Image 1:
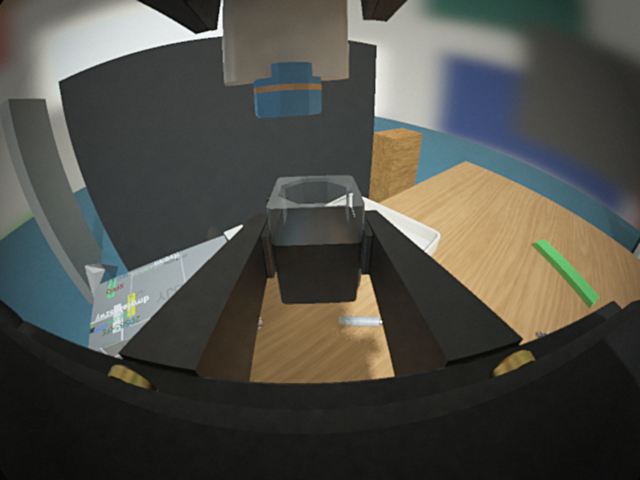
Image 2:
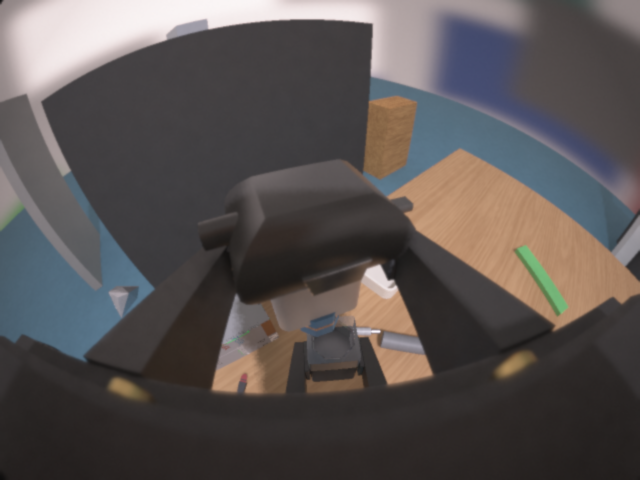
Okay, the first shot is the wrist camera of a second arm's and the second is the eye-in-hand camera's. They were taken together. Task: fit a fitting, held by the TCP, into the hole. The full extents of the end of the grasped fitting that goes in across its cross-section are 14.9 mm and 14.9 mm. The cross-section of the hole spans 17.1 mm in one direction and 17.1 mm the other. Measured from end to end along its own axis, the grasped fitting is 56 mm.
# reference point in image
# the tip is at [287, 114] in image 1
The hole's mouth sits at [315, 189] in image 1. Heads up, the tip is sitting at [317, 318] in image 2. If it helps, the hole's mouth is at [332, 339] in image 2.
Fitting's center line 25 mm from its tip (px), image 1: [284, 17]
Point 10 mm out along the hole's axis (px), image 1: [314, 151]
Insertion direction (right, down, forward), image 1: [0.01, 0.85, 0.53]
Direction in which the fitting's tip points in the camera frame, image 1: [0.01, 0.85, 0.53]
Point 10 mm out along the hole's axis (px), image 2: [333, 329]
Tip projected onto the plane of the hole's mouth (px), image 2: [318, 339]
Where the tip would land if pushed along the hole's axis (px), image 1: [292, 189]
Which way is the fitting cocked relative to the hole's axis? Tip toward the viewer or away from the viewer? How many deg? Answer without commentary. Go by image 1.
0°
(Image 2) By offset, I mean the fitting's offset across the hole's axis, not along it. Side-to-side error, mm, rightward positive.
-6.1 mm
